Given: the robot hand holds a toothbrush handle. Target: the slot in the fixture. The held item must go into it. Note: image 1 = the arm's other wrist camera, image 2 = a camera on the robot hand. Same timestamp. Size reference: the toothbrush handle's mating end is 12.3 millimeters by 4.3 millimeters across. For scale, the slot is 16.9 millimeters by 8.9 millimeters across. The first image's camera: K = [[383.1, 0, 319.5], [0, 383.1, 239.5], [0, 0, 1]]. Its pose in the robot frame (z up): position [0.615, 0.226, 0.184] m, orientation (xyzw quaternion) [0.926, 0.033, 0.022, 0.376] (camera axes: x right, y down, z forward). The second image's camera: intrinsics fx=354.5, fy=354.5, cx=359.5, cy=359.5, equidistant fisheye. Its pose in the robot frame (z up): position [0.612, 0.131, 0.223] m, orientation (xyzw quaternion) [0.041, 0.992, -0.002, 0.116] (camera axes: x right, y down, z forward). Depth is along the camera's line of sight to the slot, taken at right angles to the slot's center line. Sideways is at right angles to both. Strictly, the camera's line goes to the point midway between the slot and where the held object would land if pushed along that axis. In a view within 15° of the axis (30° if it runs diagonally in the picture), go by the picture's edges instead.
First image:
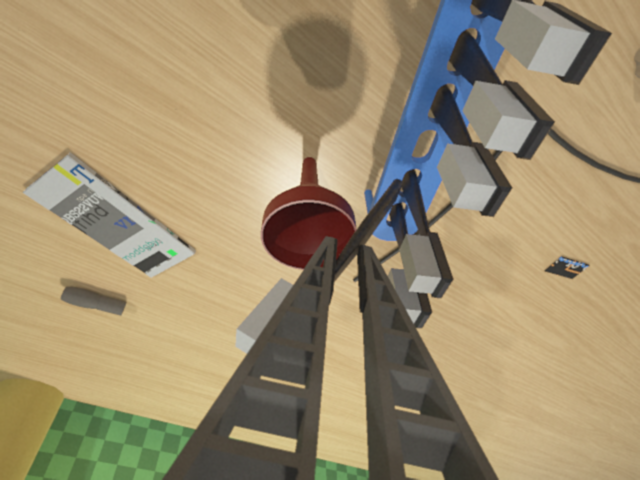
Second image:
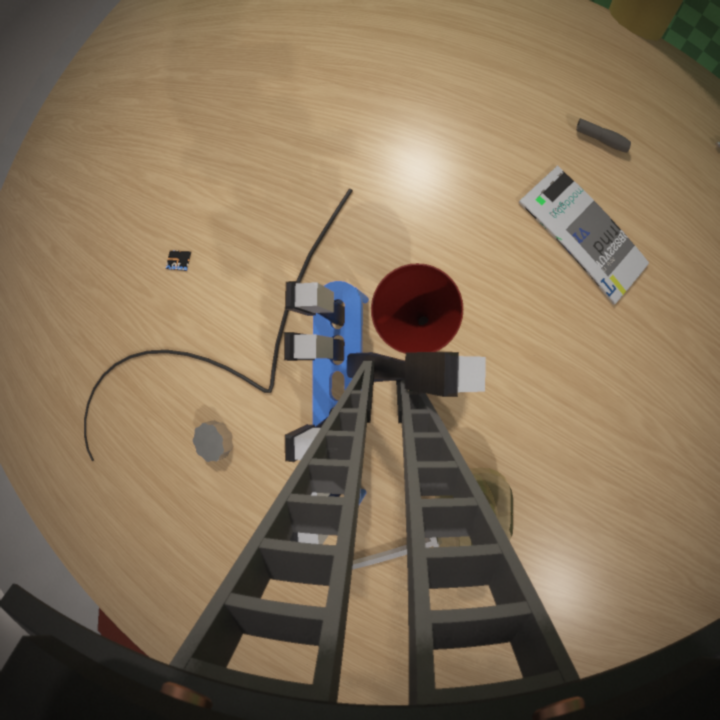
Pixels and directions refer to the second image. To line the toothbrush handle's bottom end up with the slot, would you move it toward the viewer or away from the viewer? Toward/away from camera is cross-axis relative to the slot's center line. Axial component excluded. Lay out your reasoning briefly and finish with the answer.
The second image: leading end at (349, 365), slot at (336, 386)
The first image: leading end at (397, 186), slot at (424, 147)
Let g be the gap along the axis, d the offset away from the second image's camera, and s the offset downward in the second image
s ≈ -9.7 mm
In the second image it looks -8.7 mm out along the axis: 0.3 g + 0.95 d + 0.08 s = -8.7
In the first image it looks 10.7 mm out along the axis: 0.56 g + 0.38 d - 0.73 s = 10.7
Solving: g = 15.4 mm, d = -13.2 mm
So: away

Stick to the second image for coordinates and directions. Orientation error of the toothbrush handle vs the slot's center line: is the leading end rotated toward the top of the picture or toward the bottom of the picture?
up

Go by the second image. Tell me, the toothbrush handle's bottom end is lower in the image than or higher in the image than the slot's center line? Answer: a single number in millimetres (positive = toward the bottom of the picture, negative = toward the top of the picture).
-9.7

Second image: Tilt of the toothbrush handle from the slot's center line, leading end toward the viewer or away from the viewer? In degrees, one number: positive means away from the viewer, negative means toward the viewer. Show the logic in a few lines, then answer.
Leading end at (349, 365)
50 mm back along its center line: (383, 368)
If it were straight, that would be at (313, 367)
The difference has a component of 63.9 px toward the viewer
At about 2.62 px/mm, that's 63.9 / 2.62 = 24.4 mm
Its back end leans asin(24.4 / 50) = 29° that way, so its leading end points away from the viewer
So: 29
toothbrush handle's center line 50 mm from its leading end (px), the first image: (348, 253)
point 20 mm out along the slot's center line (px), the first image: (435, 173)
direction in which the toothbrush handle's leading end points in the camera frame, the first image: [0.47, -0.55, 0.69]
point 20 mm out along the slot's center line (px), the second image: (324, 389)
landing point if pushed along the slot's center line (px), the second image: (356, 364)
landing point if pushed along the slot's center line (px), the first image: (392, 166)
